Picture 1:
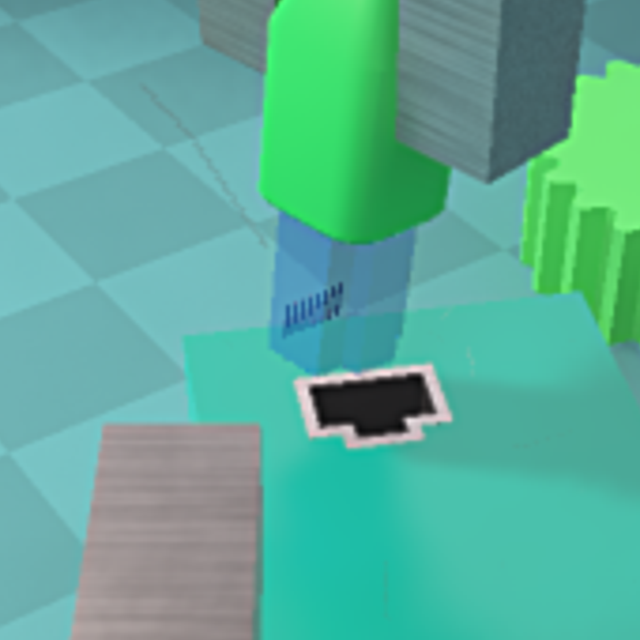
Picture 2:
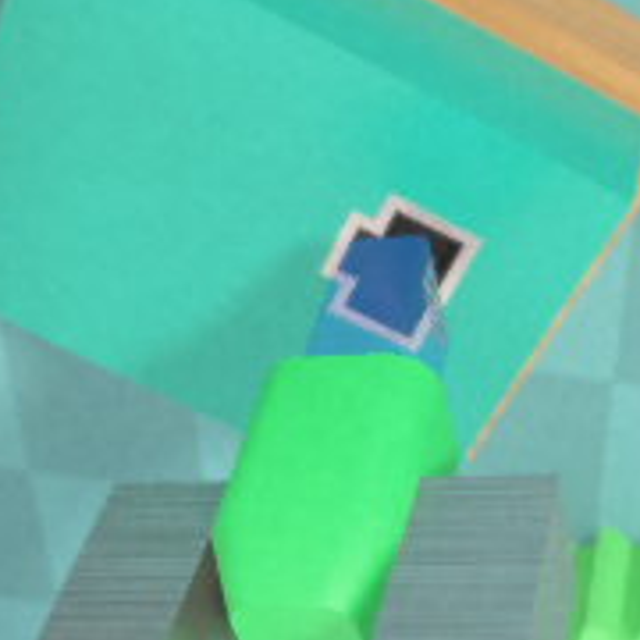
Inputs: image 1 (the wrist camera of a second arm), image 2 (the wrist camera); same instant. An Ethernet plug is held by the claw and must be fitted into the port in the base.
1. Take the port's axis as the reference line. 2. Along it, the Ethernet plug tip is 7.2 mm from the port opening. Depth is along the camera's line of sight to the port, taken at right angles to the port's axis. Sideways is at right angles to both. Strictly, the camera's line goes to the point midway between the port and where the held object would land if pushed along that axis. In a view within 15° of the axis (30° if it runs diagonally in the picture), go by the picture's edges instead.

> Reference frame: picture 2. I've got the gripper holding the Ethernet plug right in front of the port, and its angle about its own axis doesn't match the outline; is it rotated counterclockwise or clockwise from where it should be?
It's rotated 34.4° counterclockwise from where it should be.
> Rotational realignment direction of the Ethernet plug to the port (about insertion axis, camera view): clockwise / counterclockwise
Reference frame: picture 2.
clockwise
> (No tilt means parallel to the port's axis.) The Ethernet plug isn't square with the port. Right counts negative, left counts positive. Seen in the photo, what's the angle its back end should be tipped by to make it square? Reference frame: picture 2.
3.7°
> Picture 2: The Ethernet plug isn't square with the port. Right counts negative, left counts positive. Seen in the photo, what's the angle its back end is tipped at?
-3.7°
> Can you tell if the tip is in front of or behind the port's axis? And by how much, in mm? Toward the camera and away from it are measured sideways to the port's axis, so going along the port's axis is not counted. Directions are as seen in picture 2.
in front, 3.7 mm
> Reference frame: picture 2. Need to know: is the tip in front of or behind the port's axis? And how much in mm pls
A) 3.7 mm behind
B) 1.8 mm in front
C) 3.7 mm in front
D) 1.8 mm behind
C
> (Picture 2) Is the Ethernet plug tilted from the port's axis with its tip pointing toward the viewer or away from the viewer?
toward
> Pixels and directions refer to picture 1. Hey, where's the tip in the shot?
(335, 345)
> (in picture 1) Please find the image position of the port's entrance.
(372, 400)
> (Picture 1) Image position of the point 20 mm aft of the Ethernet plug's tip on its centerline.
(357, 150)
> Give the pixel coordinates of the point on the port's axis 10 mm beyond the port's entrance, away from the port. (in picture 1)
(373, 317)
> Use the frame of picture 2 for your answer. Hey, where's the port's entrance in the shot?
(403, 275)
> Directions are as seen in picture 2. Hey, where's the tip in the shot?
(402, 289)
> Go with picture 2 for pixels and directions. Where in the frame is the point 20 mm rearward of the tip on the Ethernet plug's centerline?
(350, 464)
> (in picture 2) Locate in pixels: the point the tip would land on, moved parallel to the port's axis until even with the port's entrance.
(420, 245)
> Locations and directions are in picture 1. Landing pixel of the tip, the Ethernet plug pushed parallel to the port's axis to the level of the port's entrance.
(335, 404)
